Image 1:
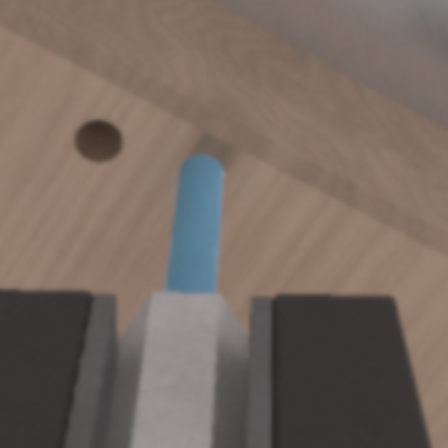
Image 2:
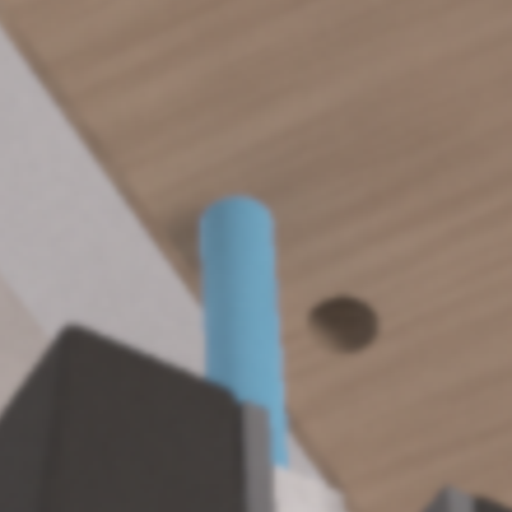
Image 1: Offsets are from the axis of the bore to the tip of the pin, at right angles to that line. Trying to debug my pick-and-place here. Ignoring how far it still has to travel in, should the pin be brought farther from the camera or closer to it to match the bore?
Closer

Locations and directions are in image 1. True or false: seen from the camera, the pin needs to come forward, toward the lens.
True

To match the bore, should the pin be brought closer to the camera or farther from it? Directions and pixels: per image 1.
Closer

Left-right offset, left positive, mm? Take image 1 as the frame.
-9.6 mm

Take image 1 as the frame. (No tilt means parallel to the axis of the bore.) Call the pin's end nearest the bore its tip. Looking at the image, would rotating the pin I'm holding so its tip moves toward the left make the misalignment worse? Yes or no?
No
